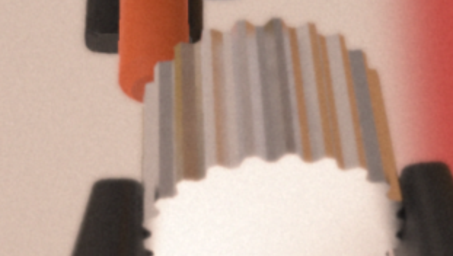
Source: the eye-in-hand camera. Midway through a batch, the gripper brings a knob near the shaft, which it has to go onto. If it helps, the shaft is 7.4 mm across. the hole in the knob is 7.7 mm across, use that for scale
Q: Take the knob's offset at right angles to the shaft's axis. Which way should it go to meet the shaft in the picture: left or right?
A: Left
